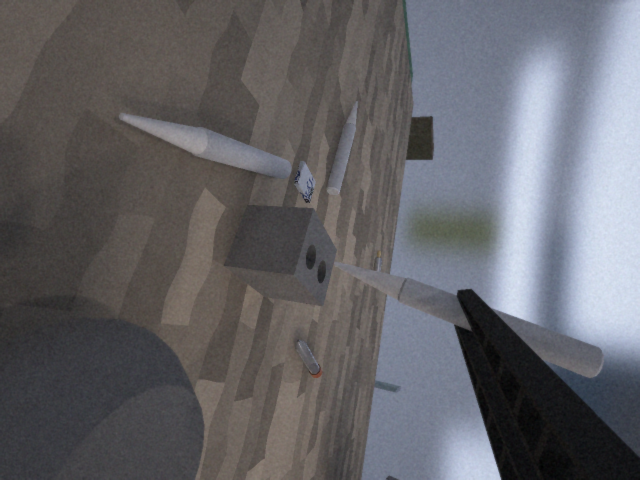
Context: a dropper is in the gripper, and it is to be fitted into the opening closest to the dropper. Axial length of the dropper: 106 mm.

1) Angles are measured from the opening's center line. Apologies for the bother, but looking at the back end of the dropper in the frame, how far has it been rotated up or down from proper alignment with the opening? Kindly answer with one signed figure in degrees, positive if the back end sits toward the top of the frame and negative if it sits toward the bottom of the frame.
-14°
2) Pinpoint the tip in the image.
[334, 263]
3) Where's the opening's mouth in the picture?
[311, 257]
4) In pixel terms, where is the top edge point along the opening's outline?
[312, 244]
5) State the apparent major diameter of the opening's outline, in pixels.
26
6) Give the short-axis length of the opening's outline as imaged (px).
10
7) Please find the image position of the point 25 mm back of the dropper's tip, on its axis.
[384, 282]
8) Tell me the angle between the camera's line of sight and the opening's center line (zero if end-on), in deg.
67
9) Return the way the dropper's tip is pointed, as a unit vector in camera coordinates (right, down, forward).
[-0.88, -0.32, 0.36]
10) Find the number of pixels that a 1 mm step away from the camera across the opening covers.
0.8
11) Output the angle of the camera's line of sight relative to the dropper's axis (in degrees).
73
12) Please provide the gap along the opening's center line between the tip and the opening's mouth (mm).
13.8
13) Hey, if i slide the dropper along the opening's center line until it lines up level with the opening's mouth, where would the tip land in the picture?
[308, 260]
